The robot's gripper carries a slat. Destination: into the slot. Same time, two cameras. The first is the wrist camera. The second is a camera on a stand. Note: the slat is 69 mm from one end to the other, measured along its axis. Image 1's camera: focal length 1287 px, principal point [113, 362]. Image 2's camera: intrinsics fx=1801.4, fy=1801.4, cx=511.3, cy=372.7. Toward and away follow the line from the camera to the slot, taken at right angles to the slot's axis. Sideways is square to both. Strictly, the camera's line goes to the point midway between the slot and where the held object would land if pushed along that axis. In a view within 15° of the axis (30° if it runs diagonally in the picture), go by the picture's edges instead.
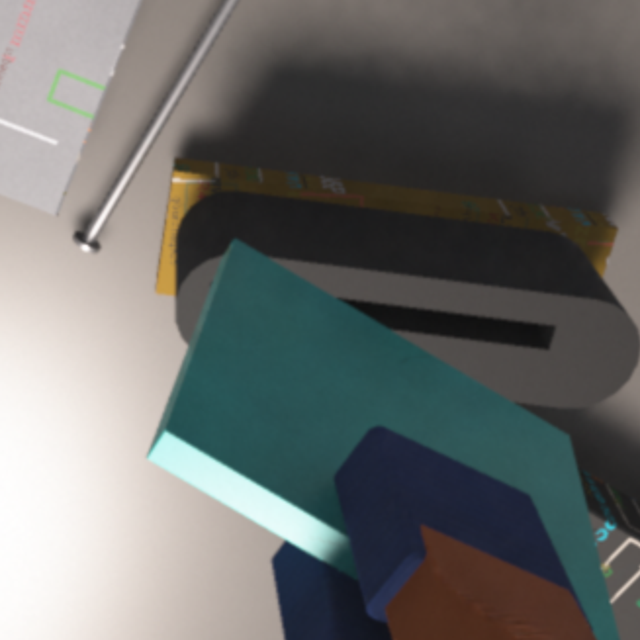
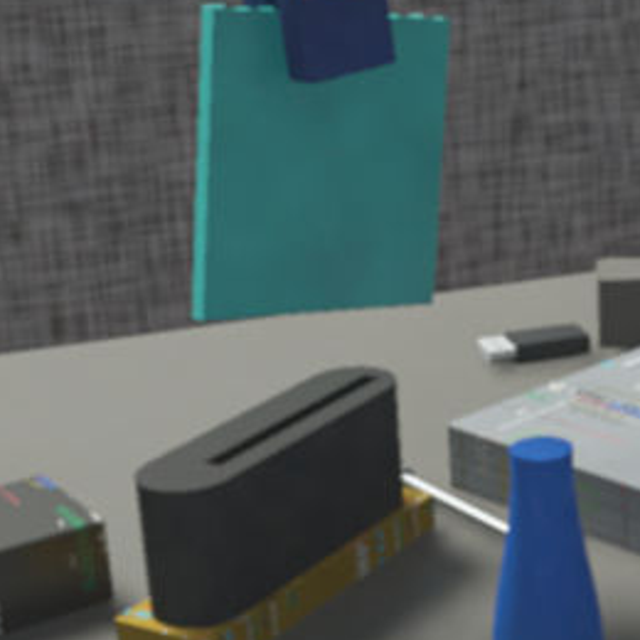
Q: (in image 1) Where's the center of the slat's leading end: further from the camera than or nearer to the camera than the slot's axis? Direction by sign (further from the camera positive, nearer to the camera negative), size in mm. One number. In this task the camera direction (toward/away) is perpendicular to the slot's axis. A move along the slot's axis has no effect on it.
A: -7.2

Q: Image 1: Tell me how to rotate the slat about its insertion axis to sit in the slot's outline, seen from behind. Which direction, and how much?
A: Counterclockwise, 21 degrees

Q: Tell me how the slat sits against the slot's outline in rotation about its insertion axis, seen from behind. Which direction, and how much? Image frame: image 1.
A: Clockwise, 21 degrees

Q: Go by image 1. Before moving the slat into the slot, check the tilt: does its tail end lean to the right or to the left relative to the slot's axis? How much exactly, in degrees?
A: 7 deg left

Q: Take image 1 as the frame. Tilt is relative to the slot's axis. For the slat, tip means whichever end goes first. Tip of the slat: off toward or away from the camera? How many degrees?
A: Away, 6°

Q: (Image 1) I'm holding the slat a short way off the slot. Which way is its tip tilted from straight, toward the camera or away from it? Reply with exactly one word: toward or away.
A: away
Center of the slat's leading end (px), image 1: [394, 347]
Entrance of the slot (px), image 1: [381, 316]
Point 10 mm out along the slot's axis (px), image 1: [388, 339]
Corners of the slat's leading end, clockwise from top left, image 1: [235, 237], [569, 434], [551, 455], [220, 260]
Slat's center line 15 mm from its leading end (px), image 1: [394, 386]
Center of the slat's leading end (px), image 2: [317, 310]
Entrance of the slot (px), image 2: [296, 417]
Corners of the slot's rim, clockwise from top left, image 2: [202, 462], [364, 374], [380, 377], [220, 466]
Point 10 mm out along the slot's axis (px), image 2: [293, 378]
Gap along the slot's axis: 27.0 mm
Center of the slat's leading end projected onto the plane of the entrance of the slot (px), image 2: [326, 417]
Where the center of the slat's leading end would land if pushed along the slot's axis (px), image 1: [373, 281]

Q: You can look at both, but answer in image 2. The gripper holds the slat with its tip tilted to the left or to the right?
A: The tip is tilted to the left.

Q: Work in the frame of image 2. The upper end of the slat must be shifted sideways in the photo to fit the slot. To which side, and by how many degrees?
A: Left, 7°
